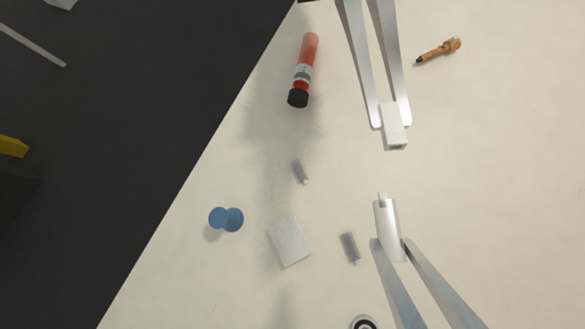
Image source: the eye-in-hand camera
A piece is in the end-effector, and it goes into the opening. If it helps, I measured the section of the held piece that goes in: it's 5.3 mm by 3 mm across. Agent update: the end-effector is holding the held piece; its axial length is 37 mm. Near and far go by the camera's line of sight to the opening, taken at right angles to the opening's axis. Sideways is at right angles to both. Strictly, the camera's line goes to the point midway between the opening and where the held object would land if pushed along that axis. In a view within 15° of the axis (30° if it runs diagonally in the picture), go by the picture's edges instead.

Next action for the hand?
Shift the piece 10 mm right and 29 mm to the near side. Then guide it straight in.

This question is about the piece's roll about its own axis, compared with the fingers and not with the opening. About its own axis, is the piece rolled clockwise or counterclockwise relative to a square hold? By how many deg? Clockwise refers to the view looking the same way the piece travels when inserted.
Can't tell exactly from this view: somewhere between 21° clockwise and 26° counterclockwise. A closer look or another angle would help.

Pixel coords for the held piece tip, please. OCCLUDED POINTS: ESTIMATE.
(382, 193)

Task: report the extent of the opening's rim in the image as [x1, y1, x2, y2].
[389, 145, 402, 149]

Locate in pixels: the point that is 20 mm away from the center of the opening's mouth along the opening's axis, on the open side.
(404, 187)

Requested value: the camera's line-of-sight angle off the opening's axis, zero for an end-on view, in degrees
65

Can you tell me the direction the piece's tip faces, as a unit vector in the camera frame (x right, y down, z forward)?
[0.01, -0.90, 0.43]

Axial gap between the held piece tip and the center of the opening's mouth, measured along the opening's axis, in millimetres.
14 mm

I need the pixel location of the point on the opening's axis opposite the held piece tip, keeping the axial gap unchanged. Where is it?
(401, 173)

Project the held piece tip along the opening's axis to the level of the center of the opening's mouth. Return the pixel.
(378, 171)

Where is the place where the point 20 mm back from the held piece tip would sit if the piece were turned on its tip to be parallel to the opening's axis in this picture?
(388, 228)
